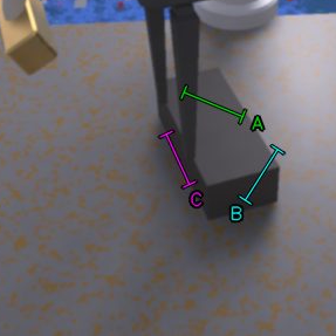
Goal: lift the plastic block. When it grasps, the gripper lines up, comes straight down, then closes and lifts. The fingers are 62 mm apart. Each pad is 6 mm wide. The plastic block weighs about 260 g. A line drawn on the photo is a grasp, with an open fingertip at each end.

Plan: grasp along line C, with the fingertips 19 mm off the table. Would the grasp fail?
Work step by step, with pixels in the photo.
Open fingertips: [166, 134] and [189, 184]
Way in: clear.
Between the pads: nothing. They close 3 mm to the side of it.
Answer: Yes.
